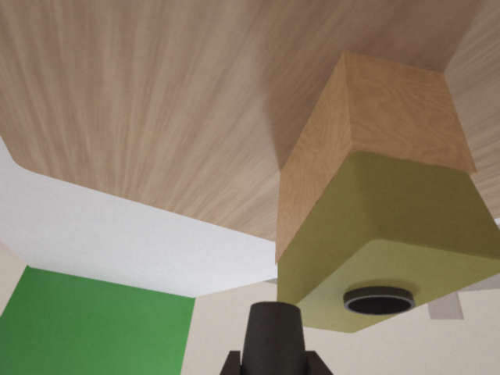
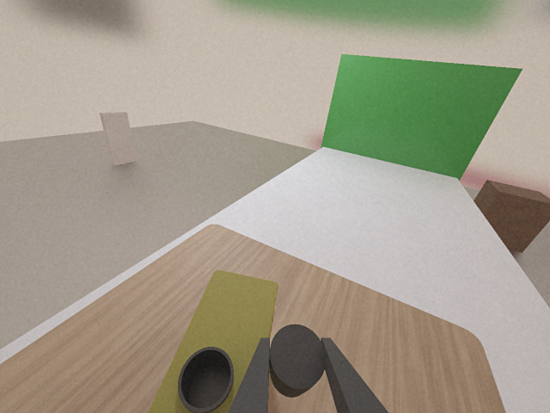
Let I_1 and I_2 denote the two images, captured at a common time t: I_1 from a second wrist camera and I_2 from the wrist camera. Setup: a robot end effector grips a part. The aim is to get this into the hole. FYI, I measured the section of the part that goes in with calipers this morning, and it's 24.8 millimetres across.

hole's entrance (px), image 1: [378, 306]
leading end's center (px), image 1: [275, 309]
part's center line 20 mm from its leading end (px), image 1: [273, 362]
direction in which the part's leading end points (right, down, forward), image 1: [0.09, -0.78, 0.62]
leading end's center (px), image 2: [290, 371]
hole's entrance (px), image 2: [206, 376]
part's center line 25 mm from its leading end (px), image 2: [297, 354]
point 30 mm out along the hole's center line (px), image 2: [199, 356]
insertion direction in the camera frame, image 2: [-0.09, 0.78, 0.62]
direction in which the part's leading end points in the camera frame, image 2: [-0.09, 0.78, 0.62]
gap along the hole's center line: 4.7 mm
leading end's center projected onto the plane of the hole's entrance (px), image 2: [289, 373]
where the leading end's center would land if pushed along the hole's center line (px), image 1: [275, 298]

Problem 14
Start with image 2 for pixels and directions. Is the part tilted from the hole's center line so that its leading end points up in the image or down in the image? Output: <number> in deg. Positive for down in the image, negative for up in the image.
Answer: 0

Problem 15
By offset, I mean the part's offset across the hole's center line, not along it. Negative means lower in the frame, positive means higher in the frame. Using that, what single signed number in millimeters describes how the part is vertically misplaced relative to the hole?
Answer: +2.3 mm

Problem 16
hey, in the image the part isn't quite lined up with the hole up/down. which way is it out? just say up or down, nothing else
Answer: up

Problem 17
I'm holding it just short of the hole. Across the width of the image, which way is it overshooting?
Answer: To the right.

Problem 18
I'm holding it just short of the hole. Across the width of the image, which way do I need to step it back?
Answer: To the left.
